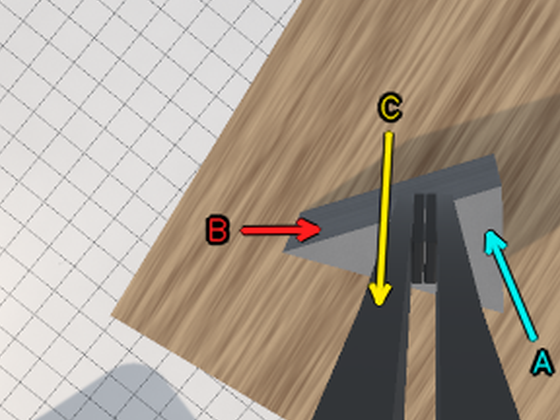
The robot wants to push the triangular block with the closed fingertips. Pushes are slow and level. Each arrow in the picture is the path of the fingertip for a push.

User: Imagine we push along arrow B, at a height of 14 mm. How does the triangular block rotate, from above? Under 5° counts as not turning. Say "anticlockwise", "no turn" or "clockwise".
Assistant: no turn
